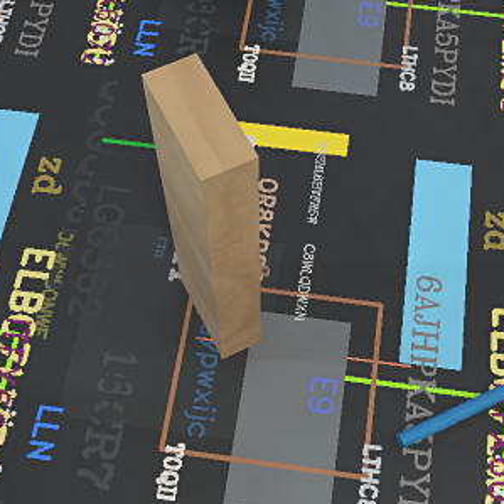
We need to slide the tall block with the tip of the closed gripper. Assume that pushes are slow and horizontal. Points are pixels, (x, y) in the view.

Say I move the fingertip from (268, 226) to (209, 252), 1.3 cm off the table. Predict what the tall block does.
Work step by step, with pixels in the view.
In the view, it goes mostly left.
The center of mass is at (211, 230). Projected to the push's height, it's at (218, 292).
The push's line passes above the center of mass.
Pushing left, above the center of mass, turns it counterclockwise.
Answer: It slides, and turns counterclockwise by about 15° (seen from above).
